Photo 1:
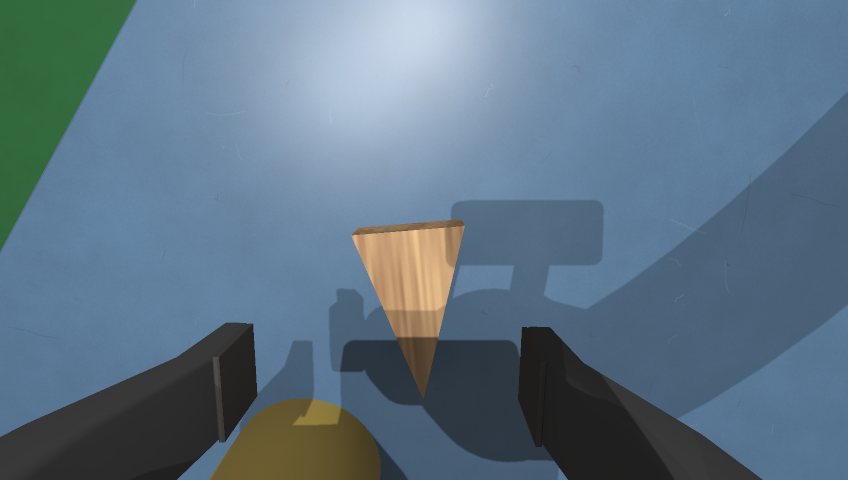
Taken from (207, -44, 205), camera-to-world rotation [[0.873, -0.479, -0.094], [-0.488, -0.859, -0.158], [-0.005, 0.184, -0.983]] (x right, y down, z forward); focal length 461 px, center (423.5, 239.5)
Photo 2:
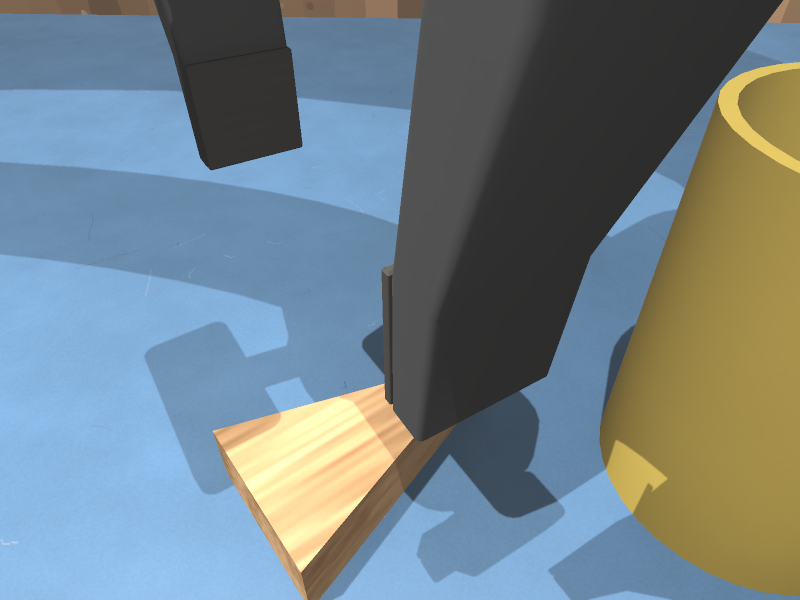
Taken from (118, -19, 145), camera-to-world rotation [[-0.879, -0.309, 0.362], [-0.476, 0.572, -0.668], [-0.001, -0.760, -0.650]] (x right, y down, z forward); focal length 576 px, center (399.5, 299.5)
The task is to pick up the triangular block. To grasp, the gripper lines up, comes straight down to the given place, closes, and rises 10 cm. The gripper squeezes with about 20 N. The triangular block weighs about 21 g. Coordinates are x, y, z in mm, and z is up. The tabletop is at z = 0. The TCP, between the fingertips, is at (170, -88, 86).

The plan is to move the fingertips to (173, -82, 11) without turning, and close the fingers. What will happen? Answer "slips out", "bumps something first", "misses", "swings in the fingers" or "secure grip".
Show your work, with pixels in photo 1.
Open fingertips: (317, 268) and (485, 270)
Their height above the table: 11 mm
Way in: clear.
The fingers overlap it by 9 mm from their tips.
Width at the pads: 41 mm
Once gripped, the pads press on it about 15° from head-on.
Weight: about 21 g
Center of mass: (413, 282), 7 mm horizontally from the middle of where it's gripped
The pads can hold that.
Answer: secure grip
